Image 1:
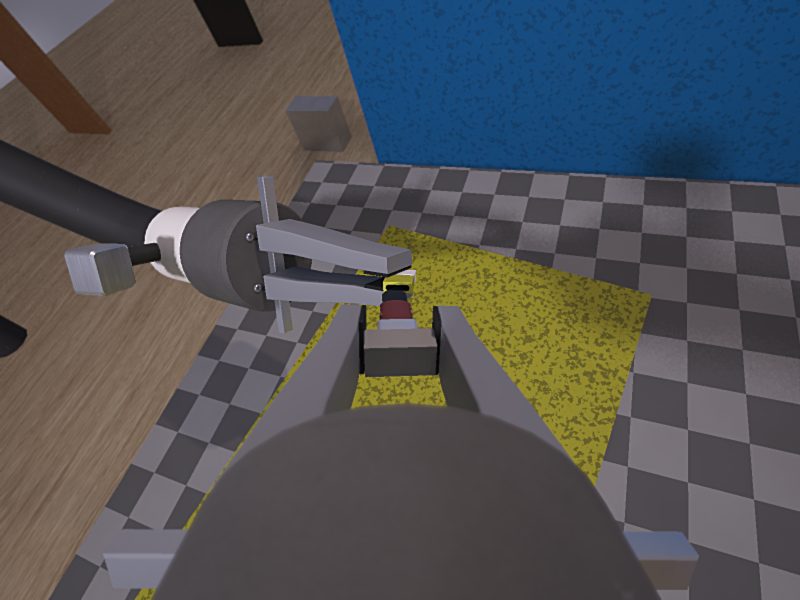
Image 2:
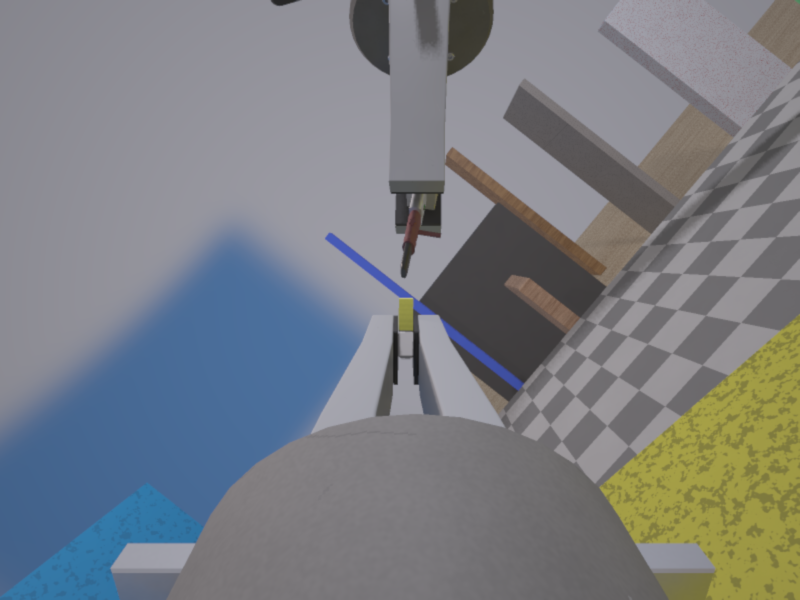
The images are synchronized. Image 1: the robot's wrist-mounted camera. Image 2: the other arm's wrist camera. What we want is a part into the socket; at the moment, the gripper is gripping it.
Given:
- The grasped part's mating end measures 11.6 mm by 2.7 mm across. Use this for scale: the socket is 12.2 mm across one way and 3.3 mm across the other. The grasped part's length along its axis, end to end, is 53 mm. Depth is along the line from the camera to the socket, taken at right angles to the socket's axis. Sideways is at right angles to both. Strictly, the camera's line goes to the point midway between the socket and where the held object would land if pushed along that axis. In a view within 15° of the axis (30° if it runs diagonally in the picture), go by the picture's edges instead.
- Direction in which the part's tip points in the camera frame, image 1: [-0.06, -0.50, 0.86]
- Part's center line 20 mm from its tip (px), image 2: (412, 232)
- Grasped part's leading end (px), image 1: (394, 292)
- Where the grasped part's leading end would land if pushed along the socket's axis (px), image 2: (402, 300)
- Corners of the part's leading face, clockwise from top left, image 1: (384, 290), (403, 290), (403, 294), (384, 294)
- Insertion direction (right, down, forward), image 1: [0.12, -0.34, 0.93]
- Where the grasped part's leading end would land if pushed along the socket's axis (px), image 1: (397, 285)
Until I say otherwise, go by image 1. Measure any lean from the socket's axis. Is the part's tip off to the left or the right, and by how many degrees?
The left, 13°
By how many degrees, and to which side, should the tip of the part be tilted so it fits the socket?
13° to the right
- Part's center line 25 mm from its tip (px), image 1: (396, 321)
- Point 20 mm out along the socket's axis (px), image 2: (407, 254)
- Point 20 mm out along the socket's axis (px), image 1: (392, 301)
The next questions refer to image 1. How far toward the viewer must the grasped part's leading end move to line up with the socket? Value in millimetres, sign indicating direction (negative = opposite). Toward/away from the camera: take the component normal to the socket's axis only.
-1.4
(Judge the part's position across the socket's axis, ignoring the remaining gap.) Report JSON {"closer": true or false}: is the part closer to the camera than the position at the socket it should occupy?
{"closer": true}
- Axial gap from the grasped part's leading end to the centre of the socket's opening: 11.7 mm
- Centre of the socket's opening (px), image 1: (397, 287)
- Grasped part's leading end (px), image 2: (403, 273)
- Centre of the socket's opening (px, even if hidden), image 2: (406, 301)
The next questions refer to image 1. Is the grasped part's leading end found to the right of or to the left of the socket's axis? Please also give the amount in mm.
0.7 mm left
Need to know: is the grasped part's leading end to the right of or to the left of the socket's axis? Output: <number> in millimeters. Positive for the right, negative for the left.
-0.7
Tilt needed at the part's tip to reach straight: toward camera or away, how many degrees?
Away, 6°
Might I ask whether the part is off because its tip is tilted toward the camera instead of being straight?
Yes
